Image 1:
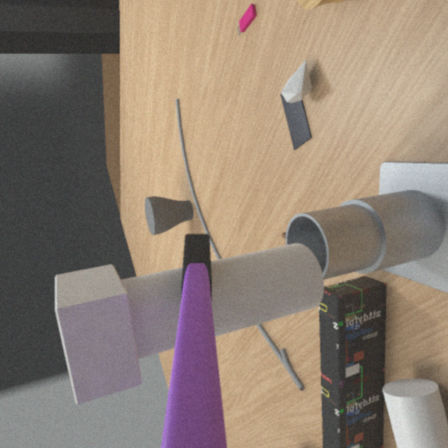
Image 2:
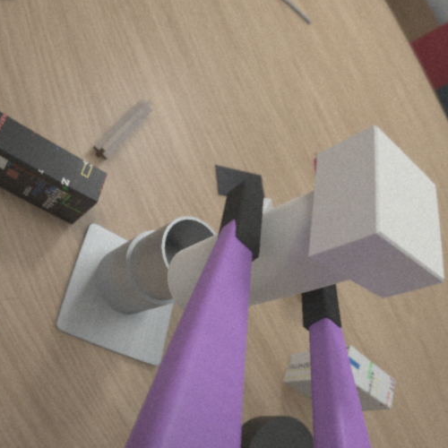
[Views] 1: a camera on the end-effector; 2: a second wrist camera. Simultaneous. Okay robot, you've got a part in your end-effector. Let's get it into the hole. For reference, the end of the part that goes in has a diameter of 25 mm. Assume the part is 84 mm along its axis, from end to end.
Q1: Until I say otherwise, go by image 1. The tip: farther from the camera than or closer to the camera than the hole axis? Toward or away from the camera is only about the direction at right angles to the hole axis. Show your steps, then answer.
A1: Image 1: tip at (302, 276), hole at (305, 247)
Image 2: tip at (197, 281), hole at (194, 252)
Let g be the gap along the axis, d the offset away from image 1's camera, and s the offset downward in image 1
s ≈ 10.6 mm
In image 1 it looks 3.5 mm out along the axis: 0.83 g + 0.56 d - 0.02 s = 3.5
In image 2 it looks 10.0 mm across the axis (down is positive): -0.94 d - 0.35 s = 10.0
Solving: g = 14.3 mm, d = -14.6 mm
=> Closer
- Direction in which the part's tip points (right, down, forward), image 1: [0.92, -0.18, 0.34]
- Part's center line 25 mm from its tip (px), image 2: (243, 266)
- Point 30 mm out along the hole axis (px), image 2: (242, 231)
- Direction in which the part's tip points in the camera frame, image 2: [-0.73, 0.35, 0.59]
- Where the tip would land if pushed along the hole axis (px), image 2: (176, 289)
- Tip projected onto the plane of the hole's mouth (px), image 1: (333, 268)
